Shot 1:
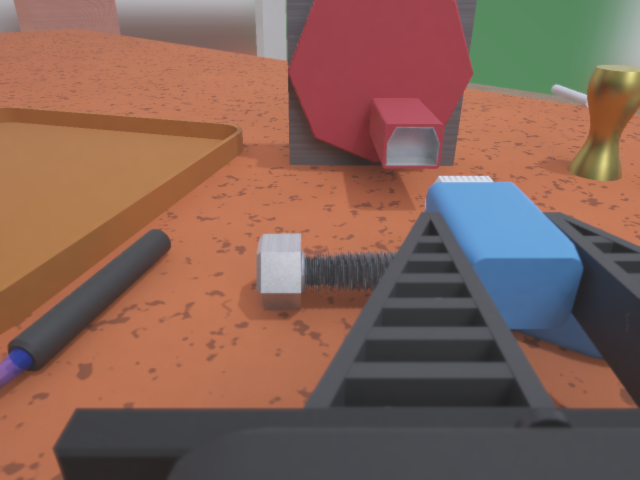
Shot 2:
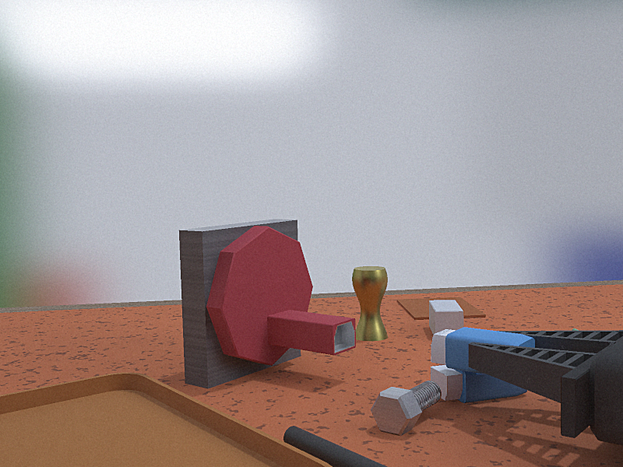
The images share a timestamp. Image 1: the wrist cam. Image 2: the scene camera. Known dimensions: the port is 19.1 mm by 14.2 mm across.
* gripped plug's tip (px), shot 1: (459, 200)
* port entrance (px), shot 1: (413, 146)
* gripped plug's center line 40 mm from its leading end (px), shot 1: (509, 276)
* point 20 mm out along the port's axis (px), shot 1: (424, 163)
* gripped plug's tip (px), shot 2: (439, 344)
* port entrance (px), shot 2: (344, 336)
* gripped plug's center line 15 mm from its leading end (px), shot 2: (466, 348)
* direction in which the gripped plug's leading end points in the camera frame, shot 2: [-0.78, -0.04, 0.63]
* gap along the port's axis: 59.0 mm
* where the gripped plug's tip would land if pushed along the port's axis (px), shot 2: (345, 331)
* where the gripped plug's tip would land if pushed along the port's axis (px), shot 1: (417, 139)

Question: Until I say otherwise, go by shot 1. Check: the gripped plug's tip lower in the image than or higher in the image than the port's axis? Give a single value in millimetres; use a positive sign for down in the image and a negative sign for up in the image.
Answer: -2.7

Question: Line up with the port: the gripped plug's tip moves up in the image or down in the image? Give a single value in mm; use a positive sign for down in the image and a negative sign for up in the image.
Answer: 2.7

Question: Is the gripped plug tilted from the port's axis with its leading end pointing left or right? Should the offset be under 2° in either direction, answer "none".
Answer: none

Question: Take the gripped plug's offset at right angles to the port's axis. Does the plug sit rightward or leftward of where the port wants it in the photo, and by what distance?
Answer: Rightward, 1.4 mm

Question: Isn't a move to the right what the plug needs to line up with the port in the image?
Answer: No
